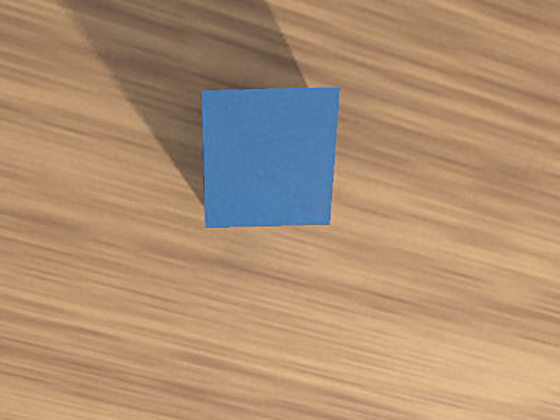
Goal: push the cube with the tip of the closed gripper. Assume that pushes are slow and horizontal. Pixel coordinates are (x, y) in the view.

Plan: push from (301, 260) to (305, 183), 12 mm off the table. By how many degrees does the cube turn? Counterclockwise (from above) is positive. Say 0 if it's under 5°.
20
